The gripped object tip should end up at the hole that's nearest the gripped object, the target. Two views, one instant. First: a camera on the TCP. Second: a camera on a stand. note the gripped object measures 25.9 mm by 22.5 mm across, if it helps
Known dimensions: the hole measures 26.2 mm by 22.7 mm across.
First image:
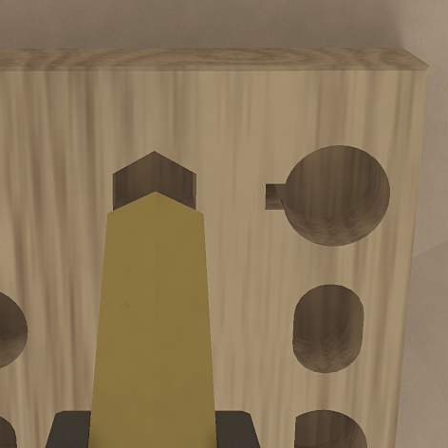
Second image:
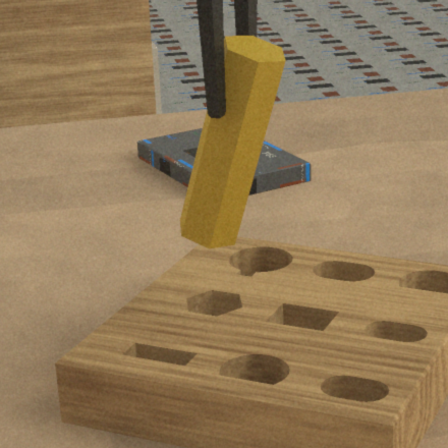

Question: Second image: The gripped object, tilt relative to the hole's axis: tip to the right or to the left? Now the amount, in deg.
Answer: 15.3° left
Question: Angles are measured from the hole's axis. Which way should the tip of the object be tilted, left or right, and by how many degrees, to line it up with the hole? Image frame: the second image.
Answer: Right, 15.3 degrees
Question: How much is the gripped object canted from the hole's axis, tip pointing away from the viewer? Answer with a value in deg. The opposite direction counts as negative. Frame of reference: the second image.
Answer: 8.6
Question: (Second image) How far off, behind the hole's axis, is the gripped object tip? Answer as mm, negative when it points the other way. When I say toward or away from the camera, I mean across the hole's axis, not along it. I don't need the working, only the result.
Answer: 0.9
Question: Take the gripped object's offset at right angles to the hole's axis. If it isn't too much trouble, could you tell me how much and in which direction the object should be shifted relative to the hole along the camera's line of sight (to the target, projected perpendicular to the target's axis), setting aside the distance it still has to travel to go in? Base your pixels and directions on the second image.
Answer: 0.9 mm toward the camera
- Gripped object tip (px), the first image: [155, 235]
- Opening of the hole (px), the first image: [154, 197]
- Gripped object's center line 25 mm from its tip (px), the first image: [154, 309]
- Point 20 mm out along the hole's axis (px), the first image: [154, 223]
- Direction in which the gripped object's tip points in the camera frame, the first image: [0.01, -0.57, 0.82]
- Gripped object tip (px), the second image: [207, 232]
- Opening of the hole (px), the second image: [214, 302]
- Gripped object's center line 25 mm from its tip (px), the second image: [220, 180]
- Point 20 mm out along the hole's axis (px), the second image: [212, 259]
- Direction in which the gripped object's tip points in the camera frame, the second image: [-0.26, 0.83, 0.50]
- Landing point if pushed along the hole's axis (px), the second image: [211, 302]
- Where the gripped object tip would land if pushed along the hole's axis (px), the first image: [155, 191]
